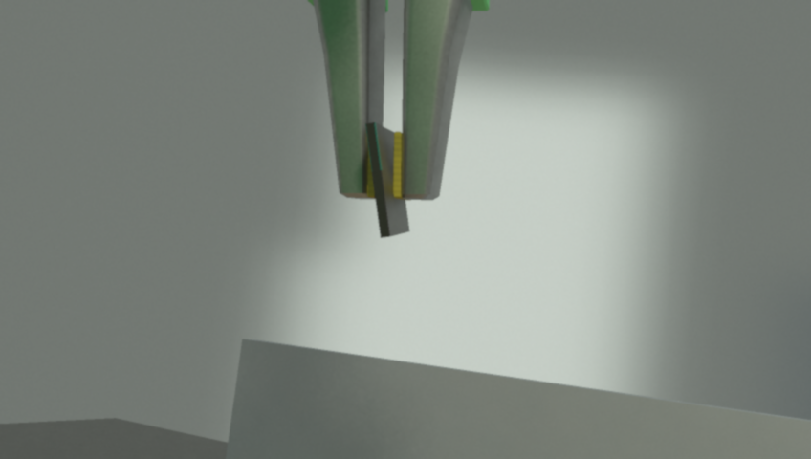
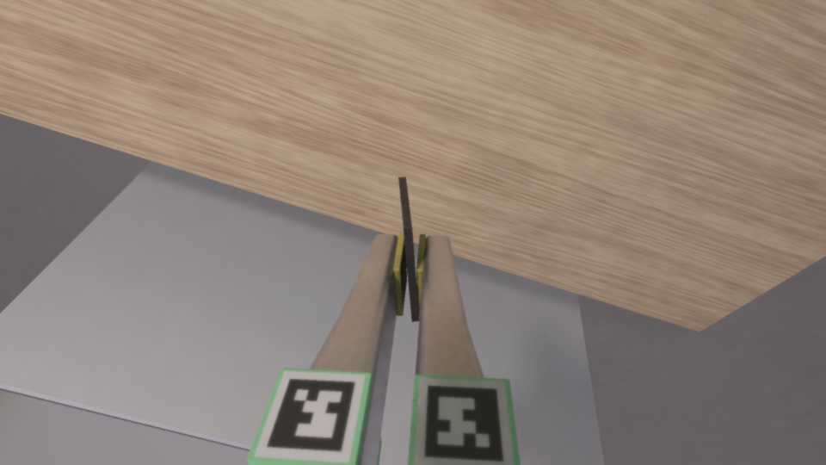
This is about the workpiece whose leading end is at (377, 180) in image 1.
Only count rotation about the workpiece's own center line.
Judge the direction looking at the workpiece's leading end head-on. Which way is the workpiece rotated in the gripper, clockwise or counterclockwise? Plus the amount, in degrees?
8° counterclockwise
